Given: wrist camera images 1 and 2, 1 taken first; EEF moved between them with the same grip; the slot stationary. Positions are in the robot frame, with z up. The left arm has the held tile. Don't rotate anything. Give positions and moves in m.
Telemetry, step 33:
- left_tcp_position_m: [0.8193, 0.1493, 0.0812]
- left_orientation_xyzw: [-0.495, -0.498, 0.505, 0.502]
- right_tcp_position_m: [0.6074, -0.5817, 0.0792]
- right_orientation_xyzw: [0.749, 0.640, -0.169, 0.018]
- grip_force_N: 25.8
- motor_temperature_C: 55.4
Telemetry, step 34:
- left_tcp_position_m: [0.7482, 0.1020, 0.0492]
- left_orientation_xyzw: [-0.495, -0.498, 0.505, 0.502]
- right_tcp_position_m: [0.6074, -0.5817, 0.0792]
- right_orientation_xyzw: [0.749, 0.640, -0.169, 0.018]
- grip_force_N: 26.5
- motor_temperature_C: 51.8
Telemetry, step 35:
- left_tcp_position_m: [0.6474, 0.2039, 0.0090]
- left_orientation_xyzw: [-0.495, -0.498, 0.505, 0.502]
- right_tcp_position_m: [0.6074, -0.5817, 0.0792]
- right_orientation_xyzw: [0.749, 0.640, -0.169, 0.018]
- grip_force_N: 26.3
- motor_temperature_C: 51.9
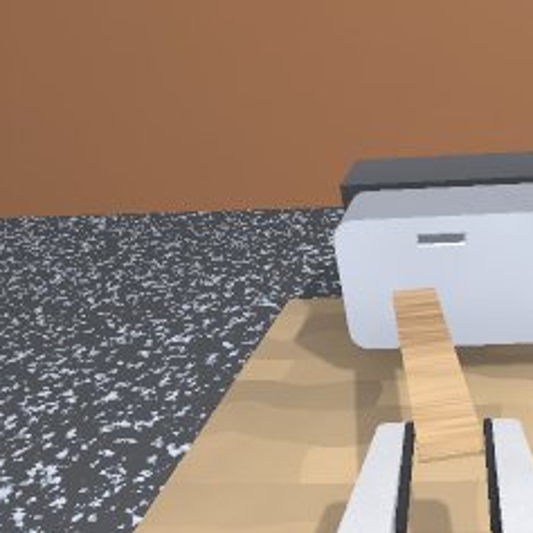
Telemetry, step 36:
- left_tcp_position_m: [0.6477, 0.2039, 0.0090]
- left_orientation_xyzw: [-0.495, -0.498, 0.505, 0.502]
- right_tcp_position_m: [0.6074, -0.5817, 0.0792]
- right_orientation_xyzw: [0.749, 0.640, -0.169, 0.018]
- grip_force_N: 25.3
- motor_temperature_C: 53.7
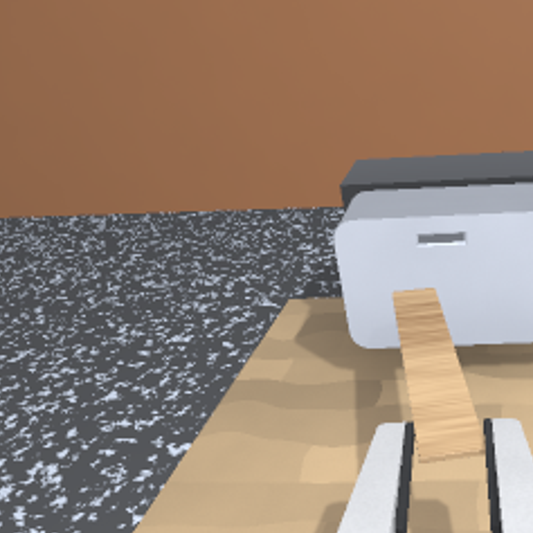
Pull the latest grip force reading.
25.3 N
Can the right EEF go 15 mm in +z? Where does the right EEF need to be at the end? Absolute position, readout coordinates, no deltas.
[0.6074, -0.5817, 0.0942]
